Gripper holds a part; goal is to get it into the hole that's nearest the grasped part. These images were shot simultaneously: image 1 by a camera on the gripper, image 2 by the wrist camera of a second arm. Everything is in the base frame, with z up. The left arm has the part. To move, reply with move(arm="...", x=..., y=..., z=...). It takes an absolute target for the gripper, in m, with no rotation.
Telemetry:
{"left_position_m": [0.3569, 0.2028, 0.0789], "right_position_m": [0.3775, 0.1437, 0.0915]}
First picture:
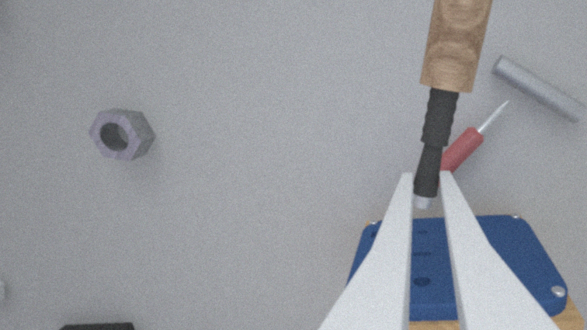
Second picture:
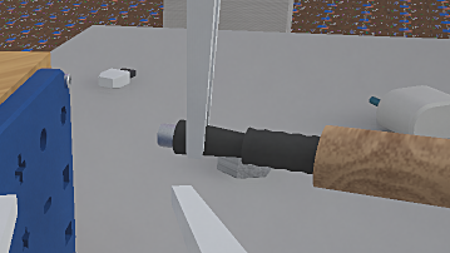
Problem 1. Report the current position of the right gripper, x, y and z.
[0.3775, 0.1437, 0.0915]
